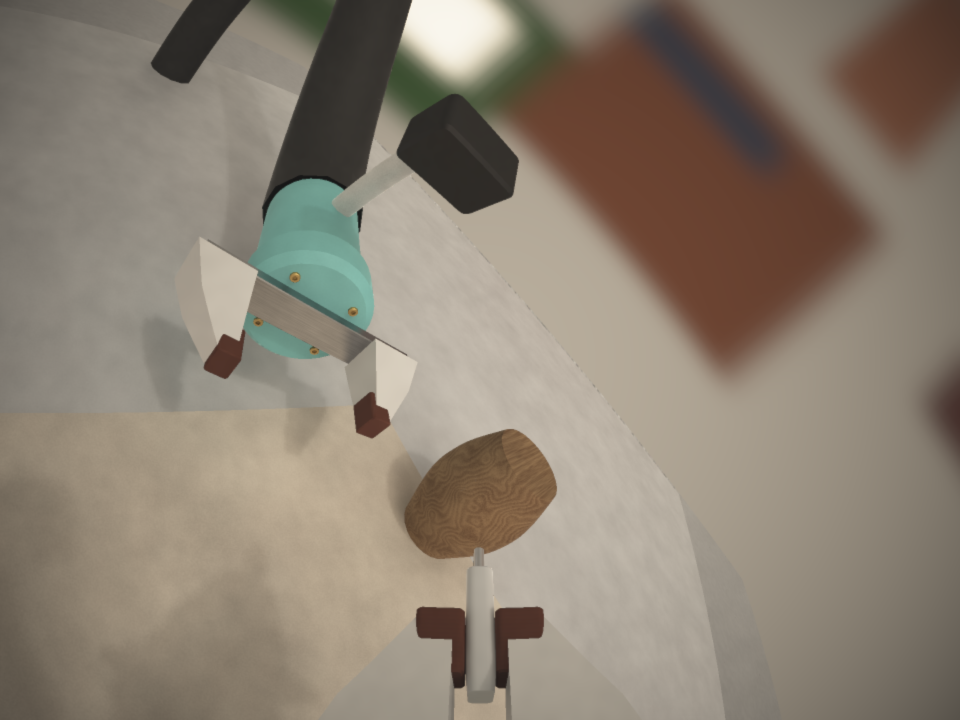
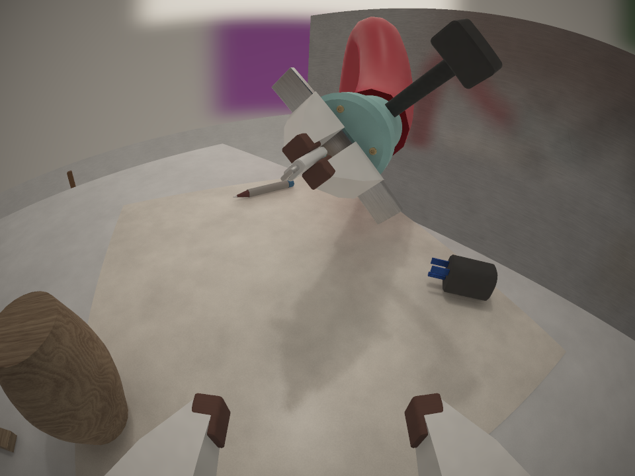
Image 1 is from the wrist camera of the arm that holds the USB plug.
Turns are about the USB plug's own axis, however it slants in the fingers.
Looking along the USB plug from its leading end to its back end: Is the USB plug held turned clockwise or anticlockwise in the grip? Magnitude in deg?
Anticlockwise, 2°

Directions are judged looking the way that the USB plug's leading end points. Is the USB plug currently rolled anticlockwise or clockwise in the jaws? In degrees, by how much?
Clockwise, 2°
